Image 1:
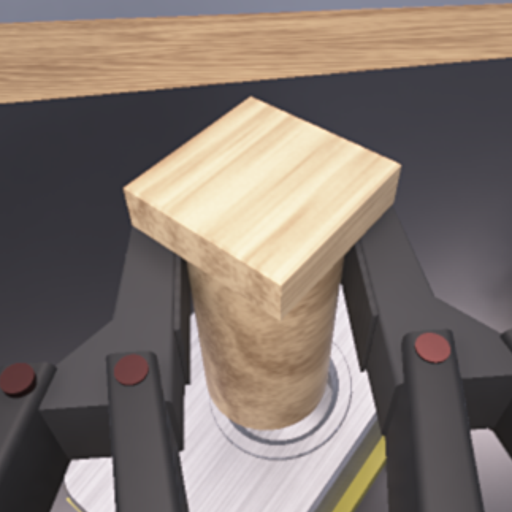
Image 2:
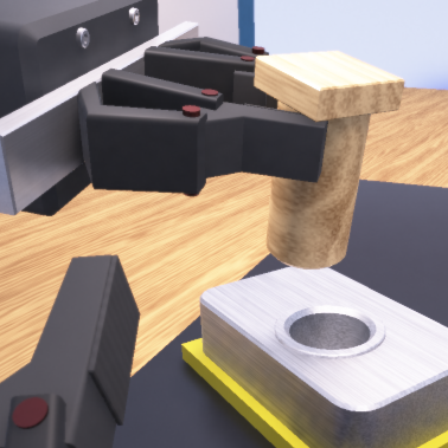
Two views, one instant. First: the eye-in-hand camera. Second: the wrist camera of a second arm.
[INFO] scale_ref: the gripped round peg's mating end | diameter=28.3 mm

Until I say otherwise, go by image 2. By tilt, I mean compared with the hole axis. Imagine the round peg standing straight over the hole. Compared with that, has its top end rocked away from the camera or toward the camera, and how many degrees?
Toward the camera, 10 degrees.
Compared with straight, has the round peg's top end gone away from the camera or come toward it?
Toward
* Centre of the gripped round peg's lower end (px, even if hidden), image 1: (266, 377)
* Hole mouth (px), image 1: (278, 384)
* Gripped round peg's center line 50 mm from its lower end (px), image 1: (264, 230)
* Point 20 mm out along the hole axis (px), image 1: (267, 356)
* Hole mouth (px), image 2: (329, 326)
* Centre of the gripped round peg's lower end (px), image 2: (305, 250)
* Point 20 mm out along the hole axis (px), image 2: (331, 276)
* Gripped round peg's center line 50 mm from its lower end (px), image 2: (324, 110)
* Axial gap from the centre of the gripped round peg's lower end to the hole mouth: 29 mm
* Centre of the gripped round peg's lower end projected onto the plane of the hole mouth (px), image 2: (304, 324)
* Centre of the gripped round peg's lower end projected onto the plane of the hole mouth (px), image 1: (283, 417)
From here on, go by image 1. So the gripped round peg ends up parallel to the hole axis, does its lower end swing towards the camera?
No
